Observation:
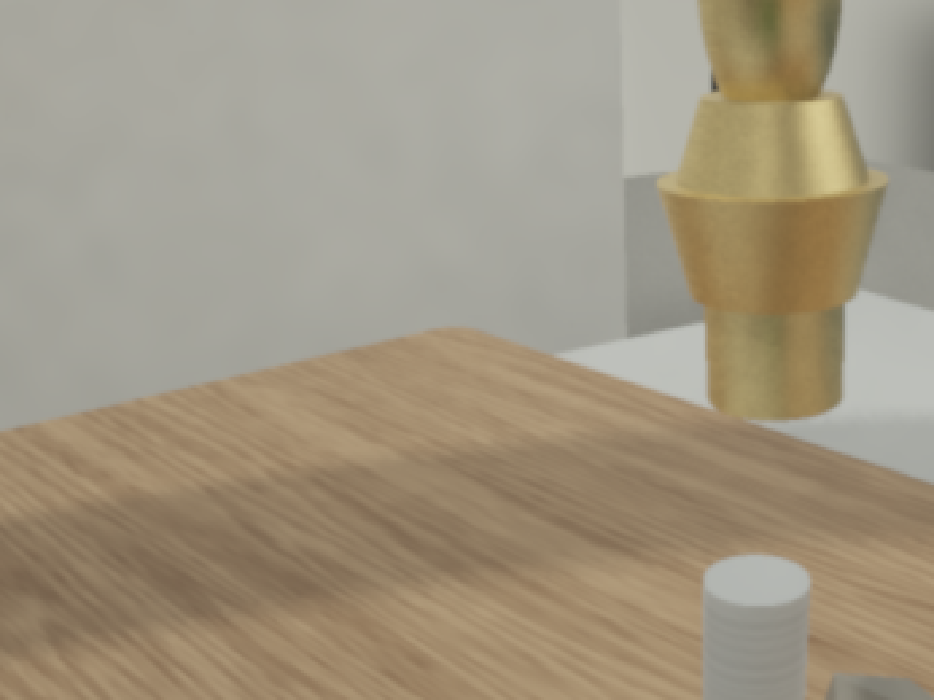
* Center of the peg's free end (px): [756, 579]
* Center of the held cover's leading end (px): [775, 397]
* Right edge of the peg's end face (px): [810, 581]
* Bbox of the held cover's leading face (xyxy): [707, 375, 843, 421]
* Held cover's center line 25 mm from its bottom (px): [773, 220]
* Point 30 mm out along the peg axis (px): [762, 377]
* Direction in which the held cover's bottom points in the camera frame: [0.01, 0.92, 0.38]
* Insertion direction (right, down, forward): [-0.03, 0.92, 0.38]
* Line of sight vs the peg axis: 61.7°
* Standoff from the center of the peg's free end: 24 mm
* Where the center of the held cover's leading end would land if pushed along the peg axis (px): [770, 549]
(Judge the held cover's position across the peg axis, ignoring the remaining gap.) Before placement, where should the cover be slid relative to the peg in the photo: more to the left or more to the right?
It should be slid more to the left.
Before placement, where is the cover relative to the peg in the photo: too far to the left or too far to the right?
It's too far to the right.
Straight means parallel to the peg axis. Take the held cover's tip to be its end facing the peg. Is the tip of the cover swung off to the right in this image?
Yes.
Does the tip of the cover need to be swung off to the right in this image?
No.
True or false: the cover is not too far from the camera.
False
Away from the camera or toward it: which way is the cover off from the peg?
away
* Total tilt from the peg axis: 2.4°
